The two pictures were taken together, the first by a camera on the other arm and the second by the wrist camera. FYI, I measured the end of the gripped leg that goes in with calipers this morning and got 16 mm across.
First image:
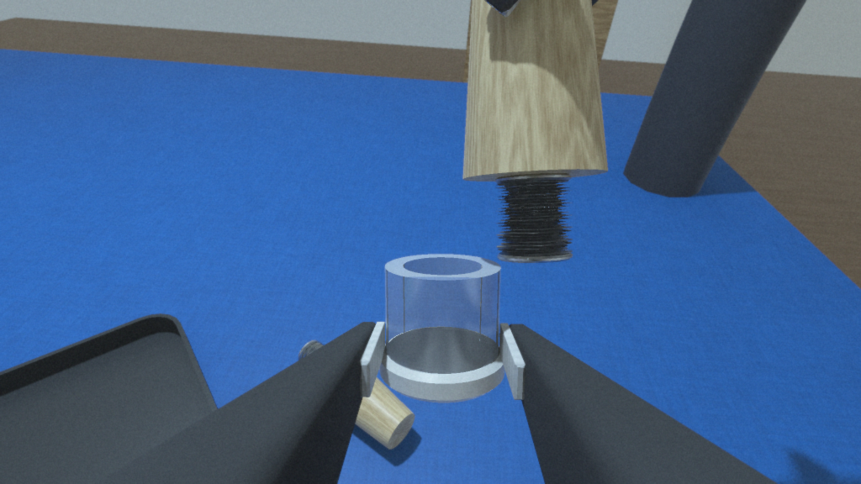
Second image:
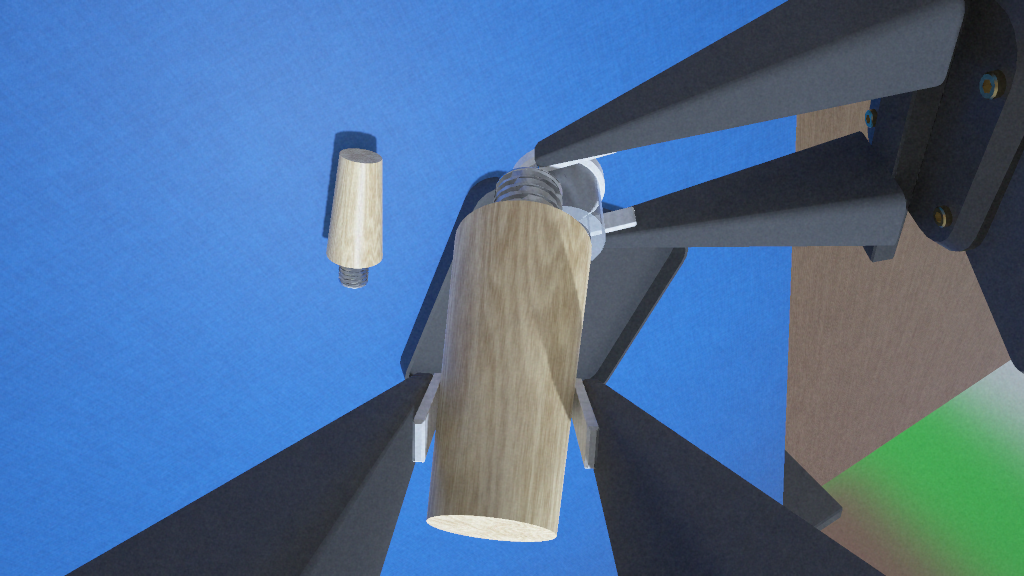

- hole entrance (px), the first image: [442, 265]
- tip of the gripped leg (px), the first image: [534, 258]
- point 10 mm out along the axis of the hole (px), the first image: [442, 217]
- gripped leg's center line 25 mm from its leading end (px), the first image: [531, 138]
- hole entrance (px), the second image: [558, 240]
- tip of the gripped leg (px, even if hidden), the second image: [529, 191]
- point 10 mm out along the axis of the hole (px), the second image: [559, 269]
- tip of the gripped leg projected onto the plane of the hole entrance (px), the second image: [529, 187]
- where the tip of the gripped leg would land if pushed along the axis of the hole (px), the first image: [533, 264]
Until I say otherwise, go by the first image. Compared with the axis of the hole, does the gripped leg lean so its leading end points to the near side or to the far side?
near side
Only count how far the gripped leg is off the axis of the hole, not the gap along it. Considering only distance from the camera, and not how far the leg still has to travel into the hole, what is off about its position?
It is too far from the camera
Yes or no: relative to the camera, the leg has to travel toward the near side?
Yes
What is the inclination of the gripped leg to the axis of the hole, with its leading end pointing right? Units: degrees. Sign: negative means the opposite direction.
3
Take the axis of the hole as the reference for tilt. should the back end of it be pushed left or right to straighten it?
right
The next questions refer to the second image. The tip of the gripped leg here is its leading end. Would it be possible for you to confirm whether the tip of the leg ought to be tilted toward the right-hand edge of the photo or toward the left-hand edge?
It ought to be tilted toward the left-hand edge.
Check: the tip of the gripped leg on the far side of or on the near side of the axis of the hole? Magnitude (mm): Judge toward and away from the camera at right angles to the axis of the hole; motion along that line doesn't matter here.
18 mm to the near side
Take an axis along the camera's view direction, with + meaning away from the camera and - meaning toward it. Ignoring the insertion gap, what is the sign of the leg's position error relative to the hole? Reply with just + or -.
-
